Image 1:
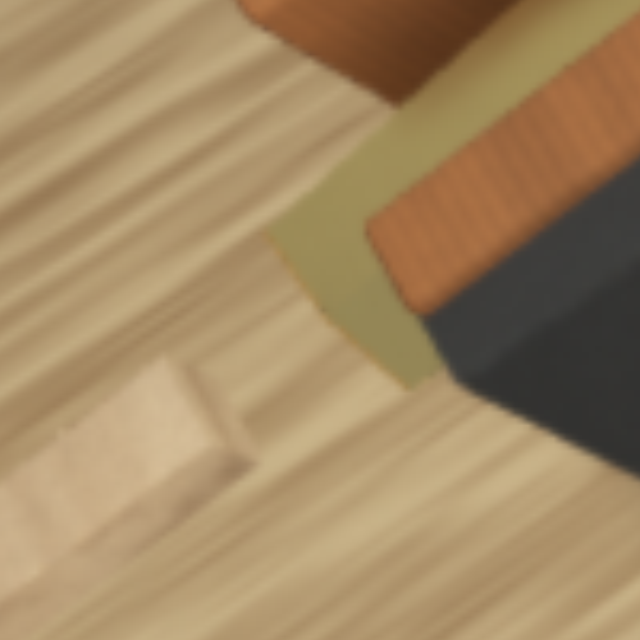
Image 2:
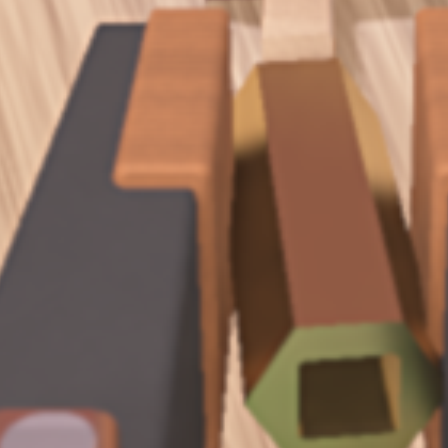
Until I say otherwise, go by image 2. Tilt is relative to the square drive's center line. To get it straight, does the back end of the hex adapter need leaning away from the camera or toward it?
Toward the camera
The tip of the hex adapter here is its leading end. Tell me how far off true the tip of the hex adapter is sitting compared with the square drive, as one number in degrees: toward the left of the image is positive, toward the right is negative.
6°
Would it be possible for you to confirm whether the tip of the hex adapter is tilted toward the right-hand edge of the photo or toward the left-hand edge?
It is tilted toward the left-hand edge.
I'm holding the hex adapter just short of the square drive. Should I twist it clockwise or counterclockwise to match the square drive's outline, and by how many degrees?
Counterclockwise, 4 degrees.
